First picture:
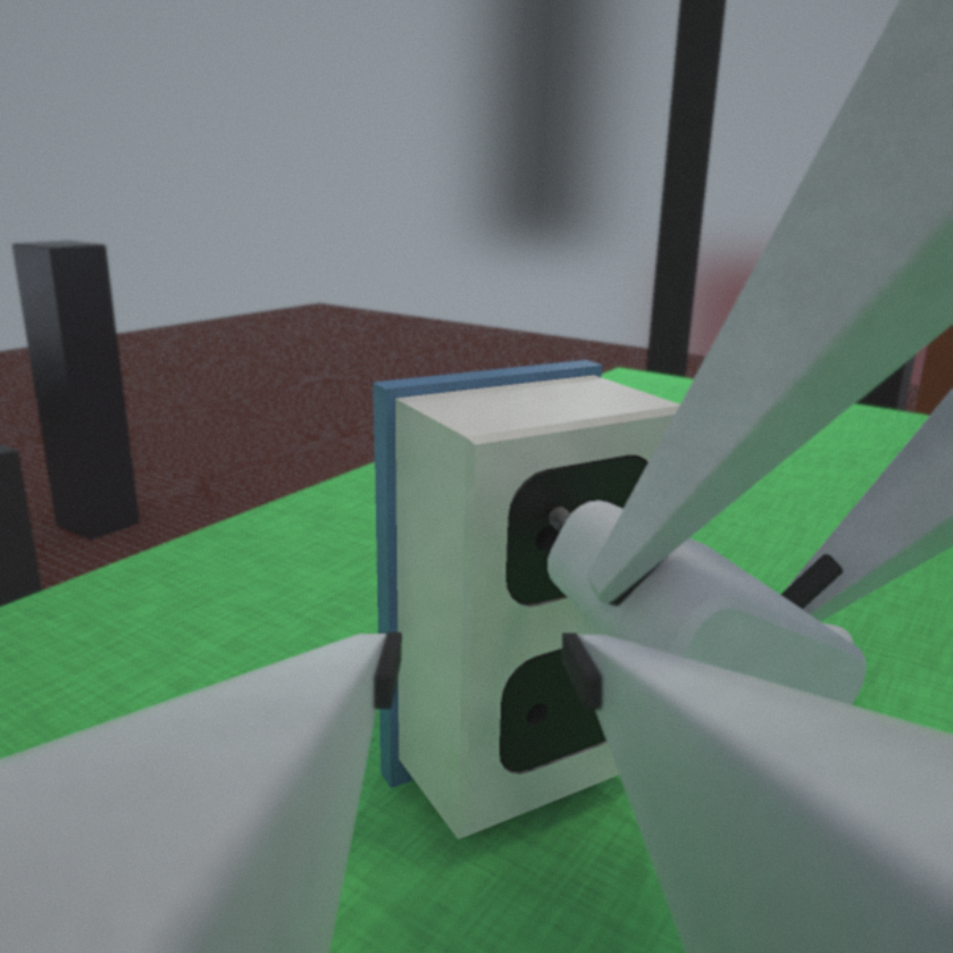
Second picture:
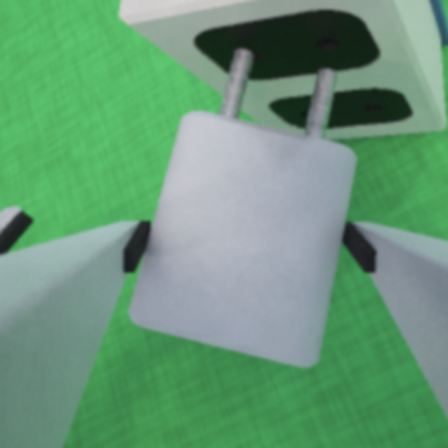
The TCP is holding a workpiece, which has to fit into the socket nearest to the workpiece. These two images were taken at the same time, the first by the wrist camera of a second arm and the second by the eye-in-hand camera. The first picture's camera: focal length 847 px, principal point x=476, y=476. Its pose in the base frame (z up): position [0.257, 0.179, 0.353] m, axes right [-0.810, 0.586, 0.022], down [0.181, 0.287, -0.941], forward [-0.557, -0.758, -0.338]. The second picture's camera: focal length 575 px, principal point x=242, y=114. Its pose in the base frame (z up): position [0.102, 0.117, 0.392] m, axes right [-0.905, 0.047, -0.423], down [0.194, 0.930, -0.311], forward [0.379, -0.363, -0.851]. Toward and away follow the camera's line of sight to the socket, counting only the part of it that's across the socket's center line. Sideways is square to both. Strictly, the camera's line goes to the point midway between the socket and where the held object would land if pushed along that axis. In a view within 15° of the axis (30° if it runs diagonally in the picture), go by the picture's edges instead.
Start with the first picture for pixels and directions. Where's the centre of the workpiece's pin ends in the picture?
x=593, y=531
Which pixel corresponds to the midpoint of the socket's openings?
x=583, y=530
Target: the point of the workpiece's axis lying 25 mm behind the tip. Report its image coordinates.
x=653, y=580
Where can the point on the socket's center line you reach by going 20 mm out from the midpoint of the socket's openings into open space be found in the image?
x=644, y=566
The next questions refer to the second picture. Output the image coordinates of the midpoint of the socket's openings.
x=287, y=50
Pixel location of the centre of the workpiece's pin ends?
x=286, y=61
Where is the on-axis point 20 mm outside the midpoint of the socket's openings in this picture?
x=285, y=134
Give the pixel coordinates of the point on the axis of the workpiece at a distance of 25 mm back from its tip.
x=261, y=169
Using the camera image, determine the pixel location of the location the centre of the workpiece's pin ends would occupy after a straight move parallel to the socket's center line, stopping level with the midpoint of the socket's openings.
x=286, y=48
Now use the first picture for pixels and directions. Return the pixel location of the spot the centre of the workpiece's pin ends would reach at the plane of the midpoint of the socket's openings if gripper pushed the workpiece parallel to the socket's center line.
x=584, y=525
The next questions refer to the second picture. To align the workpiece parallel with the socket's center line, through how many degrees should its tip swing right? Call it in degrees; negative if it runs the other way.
-11
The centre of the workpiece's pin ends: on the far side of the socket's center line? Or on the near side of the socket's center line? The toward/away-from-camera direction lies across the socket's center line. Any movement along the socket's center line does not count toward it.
Near side
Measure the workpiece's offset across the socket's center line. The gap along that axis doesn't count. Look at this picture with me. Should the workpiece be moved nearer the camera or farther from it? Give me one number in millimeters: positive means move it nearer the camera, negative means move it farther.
-1 mm
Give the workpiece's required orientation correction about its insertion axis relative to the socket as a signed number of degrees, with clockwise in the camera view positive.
-27°
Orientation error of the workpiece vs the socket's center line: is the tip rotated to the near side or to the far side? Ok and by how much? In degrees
3 degrees to the near side
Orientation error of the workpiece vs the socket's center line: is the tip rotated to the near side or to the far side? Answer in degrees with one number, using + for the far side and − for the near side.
-3
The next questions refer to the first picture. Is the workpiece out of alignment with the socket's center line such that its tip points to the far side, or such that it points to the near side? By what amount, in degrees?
10 degrees to the far side
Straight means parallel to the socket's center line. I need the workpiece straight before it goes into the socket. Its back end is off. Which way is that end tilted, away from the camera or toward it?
Toward the camera.
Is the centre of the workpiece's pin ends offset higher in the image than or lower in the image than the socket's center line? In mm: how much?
1 mm higher
